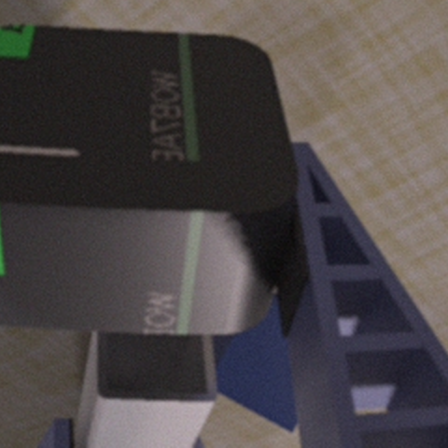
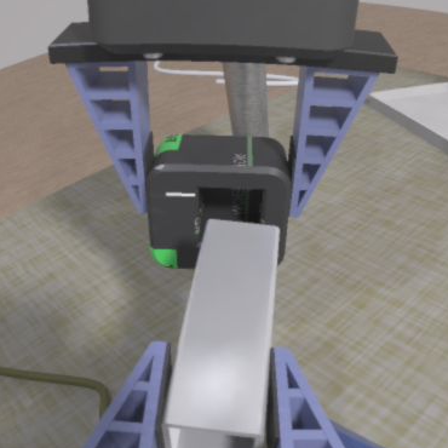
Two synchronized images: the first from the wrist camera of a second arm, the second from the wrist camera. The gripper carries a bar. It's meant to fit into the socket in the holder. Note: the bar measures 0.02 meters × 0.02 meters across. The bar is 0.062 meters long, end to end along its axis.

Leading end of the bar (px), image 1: [155, 349]
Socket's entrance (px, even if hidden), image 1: [139, 245]
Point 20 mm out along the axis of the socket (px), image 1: [134, 323]
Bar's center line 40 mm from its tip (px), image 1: [128, 436]
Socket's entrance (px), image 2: [229, 218]
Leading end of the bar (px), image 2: [241, 250]
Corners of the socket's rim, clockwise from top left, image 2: [198, 190], [263, 192], [259, 245], [198, 244]
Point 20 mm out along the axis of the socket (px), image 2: [228, 254]
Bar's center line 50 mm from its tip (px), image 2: [218, 402]
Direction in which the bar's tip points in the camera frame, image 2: [0.05, -0.68, 0.74]
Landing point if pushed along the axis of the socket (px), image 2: [241, 209]
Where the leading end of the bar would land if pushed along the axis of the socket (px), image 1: [163, 264]
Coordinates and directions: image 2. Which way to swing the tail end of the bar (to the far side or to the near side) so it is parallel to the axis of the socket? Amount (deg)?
Near side, 7 degrees
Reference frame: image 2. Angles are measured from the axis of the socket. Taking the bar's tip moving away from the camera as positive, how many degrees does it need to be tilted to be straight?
7°
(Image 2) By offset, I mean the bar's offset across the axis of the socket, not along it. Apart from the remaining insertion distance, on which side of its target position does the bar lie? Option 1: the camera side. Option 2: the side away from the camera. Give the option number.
1
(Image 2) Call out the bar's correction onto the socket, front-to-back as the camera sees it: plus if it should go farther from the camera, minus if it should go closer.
+3.7 mm
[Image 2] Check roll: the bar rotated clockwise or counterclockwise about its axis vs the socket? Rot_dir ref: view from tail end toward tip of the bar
Clockwise
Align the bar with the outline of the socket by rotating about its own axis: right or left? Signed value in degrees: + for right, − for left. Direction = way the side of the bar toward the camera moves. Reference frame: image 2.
-2
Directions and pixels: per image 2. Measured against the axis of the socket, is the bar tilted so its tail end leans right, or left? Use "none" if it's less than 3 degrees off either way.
Left
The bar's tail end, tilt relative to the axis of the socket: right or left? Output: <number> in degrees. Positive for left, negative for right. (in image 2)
+5
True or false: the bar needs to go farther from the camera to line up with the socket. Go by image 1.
True
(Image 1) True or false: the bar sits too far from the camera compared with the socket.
False
